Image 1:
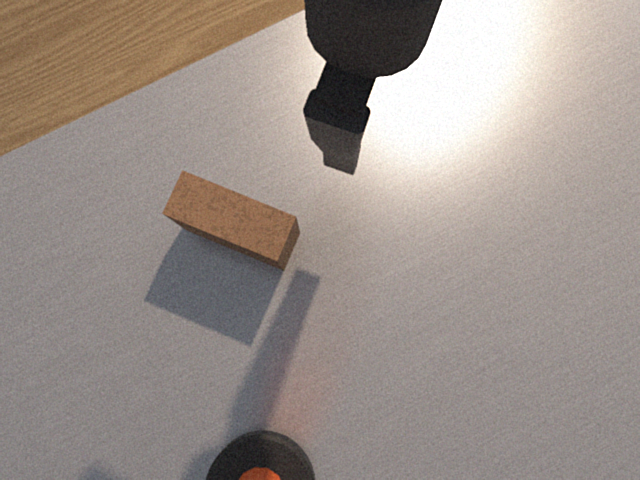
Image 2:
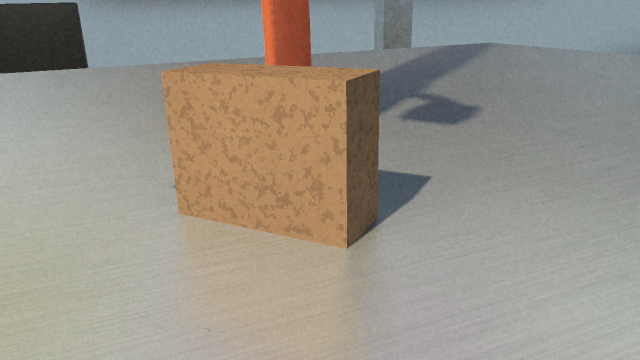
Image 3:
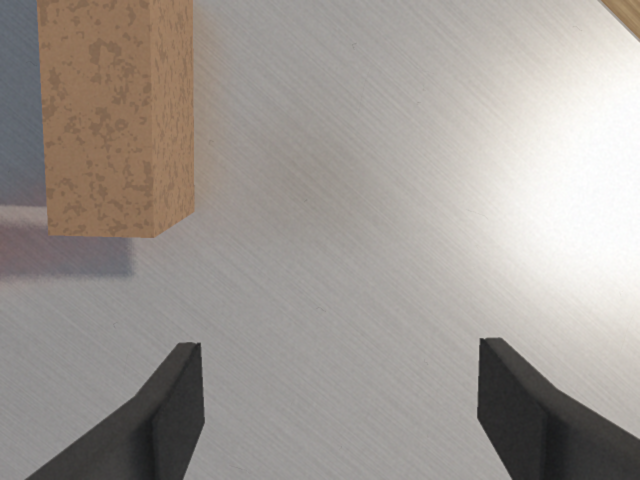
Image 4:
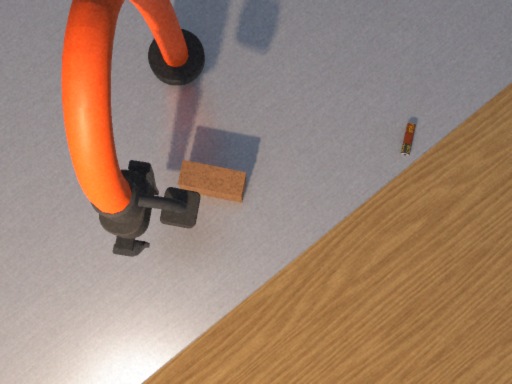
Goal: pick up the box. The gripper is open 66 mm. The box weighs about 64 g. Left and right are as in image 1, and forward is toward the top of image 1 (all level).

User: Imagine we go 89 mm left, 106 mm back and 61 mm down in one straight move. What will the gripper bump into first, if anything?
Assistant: Nothing
